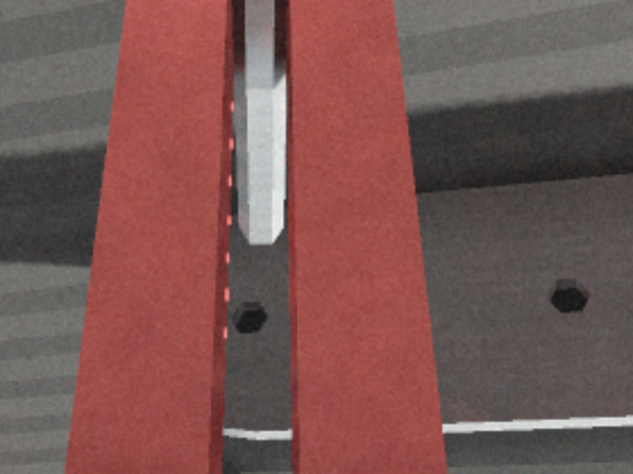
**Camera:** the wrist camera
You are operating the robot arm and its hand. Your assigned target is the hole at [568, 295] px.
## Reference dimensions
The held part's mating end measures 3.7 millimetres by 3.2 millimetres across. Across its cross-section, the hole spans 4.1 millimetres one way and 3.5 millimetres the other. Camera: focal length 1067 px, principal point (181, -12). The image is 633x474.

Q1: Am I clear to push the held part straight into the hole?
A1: No. Swing the held part's back end 13° left and 2° farther from the camera, pivoting on its leading end. Move the held part 25.0 mm right and 2.2 mm farther from the camera. Then slide it straight in.

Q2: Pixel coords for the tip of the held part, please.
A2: (261, 228)

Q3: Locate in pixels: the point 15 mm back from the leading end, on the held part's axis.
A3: (260, 116)

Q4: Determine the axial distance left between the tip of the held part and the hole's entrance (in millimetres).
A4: 23.8

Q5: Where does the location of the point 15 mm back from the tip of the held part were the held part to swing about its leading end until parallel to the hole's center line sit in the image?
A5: (215, 116)

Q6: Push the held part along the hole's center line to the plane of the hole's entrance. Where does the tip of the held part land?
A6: (316, 361)

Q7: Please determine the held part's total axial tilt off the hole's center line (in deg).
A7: 13
